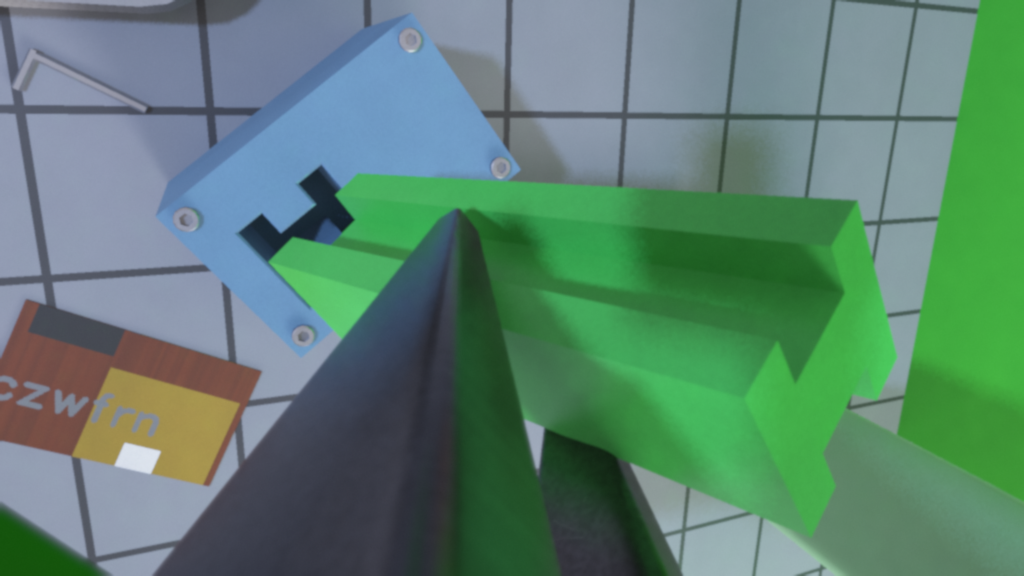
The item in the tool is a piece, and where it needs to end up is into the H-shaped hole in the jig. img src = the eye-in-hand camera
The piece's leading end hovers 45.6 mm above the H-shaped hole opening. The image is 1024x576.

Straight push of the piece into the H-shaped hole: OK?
No. Tilt the piece's back end 19° left and 4° down in the image, pivoting on its leading end. Shift the piece 3 mm left and 3 mm down in the image. Then guide it straight in.

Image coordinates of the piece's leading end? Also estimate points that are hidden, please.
(353, 261)

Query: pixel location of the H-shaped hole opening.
(316, 237)

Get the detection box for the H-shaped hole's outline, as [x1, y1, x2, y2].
[246, 169, 381, 303]

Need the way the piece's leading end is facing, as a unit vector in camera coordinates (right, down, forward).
[-0.67, -0.15, 0.73]

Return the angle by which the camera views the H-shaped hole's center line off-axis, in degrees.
14°

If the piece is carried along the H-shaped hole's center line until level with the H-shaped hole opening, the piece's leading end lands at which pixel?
(325, 226)

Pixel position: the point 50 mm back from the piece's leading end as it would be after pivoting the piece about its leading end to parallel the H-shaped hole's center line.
(404, 324)
